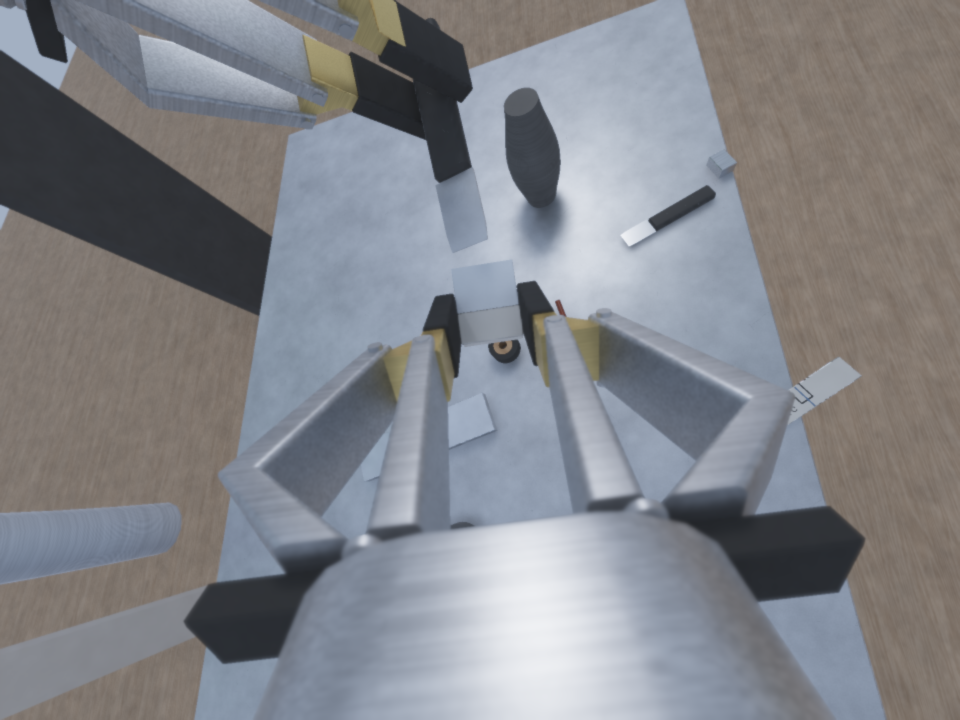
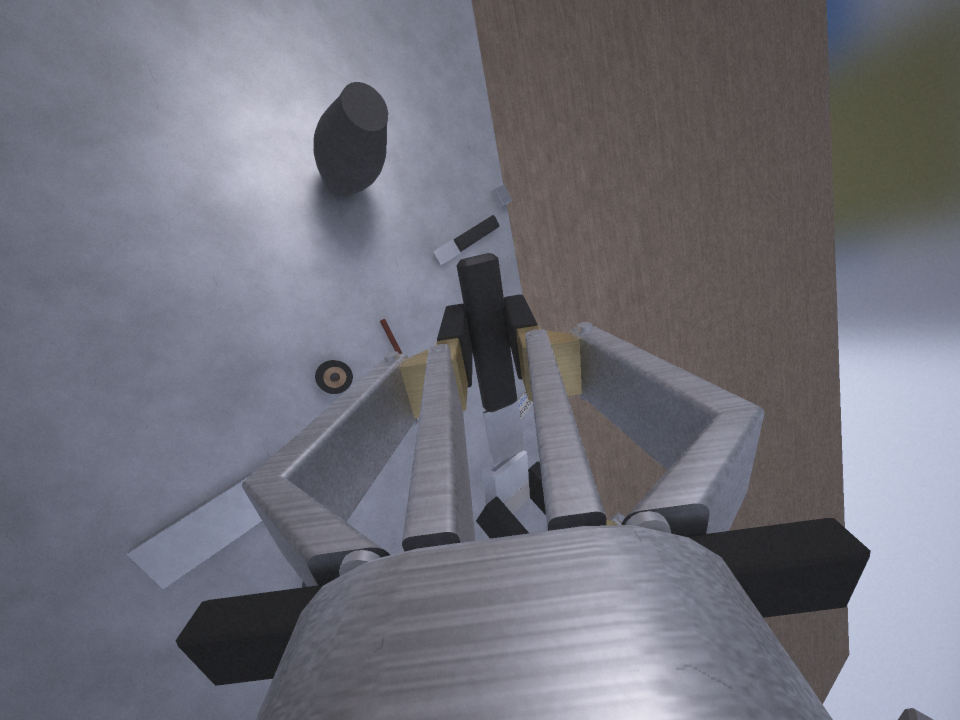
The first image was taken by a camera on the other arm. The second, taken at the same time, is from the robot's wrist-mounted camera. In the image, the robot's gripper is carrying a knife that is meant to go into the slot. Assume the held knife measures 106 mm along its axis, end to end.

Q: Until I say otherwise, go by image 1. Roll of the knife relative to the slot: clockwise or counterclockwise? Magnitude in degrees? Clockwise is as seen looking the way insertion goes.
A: 20° clockwise

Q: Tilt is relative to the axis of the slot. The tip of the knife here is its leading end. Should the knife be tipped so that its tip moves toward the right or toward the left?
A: Its tip should move toward the left.

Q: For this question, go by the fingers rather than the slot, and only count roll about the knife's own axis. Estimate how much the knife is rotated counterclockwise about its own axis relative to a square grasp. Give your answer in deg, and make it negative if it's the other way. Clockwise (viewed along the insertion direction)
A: 25

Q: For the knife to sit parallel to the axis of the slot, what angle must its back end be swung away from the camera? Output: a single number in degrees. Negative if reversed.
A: 0

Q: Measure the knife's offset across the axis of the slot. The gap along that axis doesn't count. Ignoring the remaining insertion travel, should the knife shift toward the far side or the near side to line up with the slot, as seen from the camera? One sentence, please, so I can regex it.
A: It should shift toward the far side.

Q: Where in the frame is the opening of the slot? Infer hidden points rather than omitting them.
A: (482, 267)

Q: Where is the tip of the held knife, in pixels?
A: (469, 246)

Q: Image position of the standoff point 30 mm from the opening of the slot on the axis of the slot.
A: (473, 206)

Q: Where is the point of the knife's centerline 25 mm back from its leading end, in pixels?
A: (457, 193)

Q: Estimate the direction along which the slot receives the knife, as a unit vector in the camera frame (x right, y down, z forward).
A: [0.14, 0.99, -0.06]

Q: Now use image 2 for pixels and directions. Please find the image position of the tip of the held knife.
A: (508, 457)

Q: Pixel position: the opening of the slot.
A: (505, 460)

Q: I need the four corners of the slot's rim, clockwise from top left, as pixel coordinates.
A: (490, 469), (514, 451), (518, 452), (494, 471)

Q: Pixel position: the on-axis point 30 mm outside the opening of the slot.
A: (500, 415)

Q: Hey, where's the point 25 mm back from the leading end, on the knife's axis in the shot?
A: (502, 418)

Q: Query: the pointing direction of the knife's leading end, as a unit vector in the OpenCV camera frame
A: [0.15, 0.89, 0.43]

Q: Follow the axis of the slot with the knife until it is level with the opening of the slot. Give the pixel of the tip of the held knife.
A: (509, 469)

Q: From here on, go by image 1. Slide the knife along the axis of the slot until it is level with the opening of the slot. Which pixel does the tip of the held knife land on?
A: (472, 264)
